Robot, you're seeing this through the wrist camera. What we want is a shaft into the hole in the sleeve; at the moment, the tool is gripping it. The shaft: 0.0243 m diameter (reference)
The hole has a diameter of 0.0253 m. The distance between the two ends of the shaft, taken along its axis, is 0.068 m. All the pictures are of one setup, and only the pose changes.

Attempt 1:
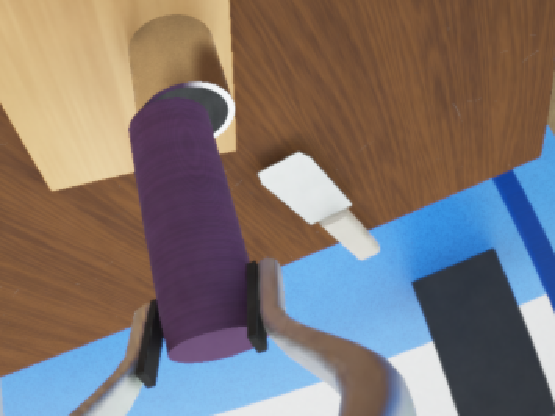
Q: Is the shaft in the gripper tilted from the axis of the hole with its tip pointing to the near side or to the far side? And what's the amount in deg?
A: 0°

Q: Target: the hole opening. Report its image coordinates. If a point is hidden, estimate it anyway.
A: (186, 117)

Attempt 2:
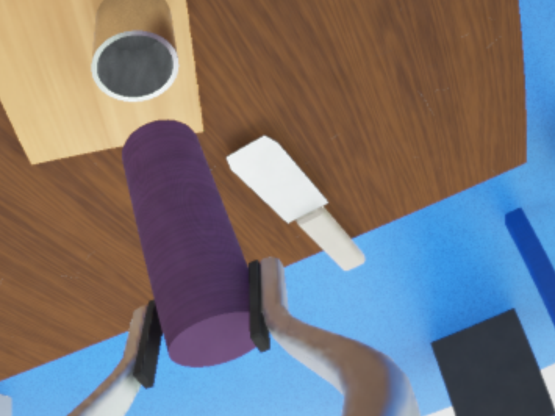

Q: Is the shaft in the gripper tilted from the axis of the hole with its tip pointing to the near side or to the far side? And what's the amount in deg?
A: far side, 4°

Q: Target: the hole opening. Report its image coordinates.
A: (135, 67)

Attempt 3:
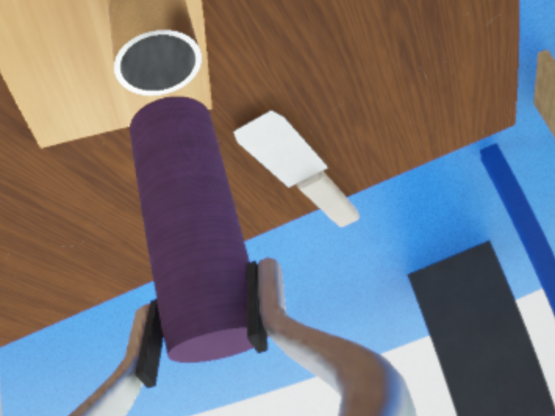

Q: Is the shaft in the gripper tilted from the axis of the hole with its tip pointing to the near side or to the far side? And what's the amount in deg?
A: 0°

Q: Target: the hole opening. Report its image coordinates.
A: (158, 64)

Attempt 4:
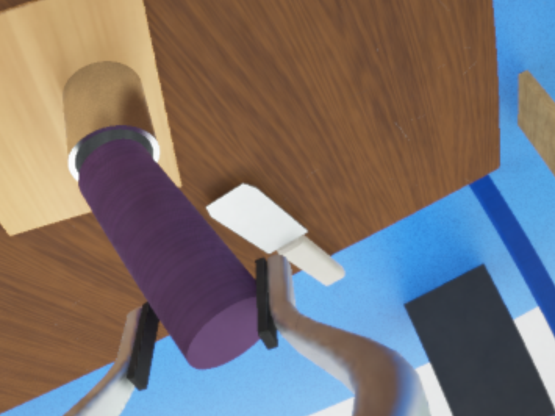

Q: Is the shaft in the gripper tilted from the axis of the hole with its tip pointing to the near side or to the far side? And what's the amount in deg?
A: far side, 10°

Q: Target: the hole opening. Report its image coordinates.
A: (114, 159)

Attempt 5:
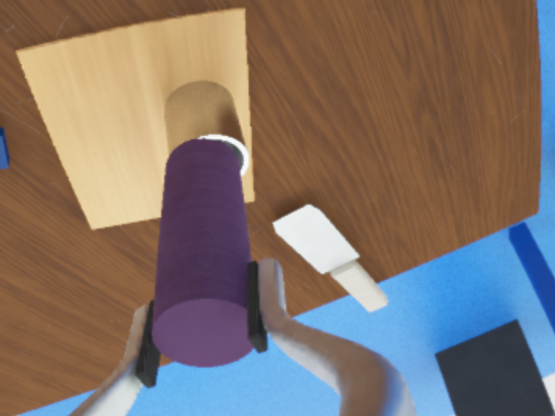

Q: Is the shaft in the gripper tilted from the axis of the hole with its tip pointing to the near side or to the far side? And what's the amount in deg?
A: far side, 14°

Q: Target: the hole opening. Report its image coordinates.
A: (209, 164)

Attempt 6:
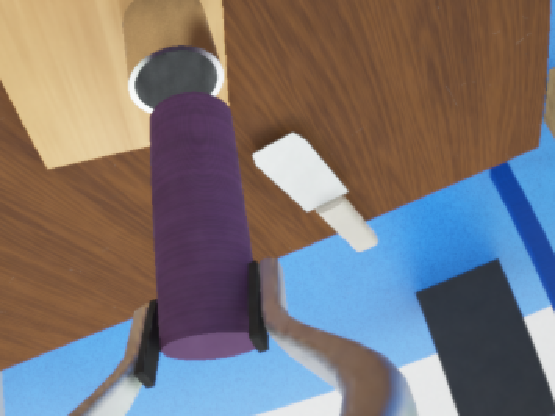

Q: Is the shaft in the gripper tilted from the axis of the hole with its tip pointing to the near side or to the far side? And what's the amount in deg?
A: near side, 2°

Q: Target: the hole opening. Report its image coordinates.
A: (176, 82)

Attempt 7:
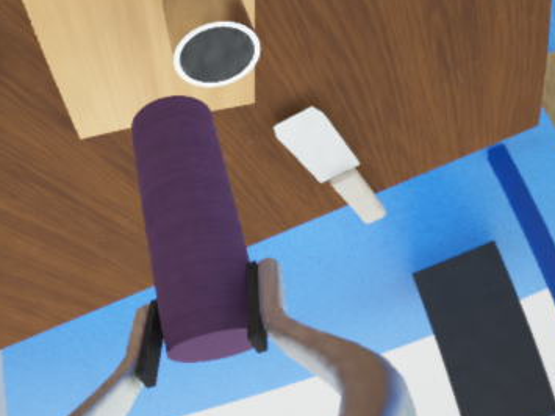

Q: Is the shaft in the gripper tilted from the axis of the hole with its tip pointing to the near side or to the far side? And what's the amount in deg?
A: 0°

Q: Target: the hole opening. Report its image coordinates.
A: (217, 55)

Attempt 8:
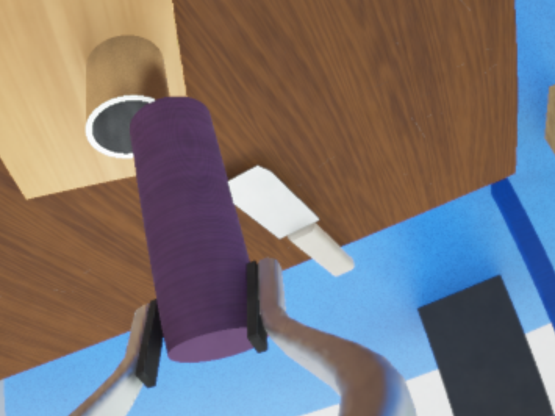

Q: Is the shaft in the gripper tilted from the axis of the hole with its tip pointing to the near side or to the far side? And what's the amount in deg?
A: near side, 3°

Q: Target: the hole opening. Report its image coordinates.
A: (130, 128)
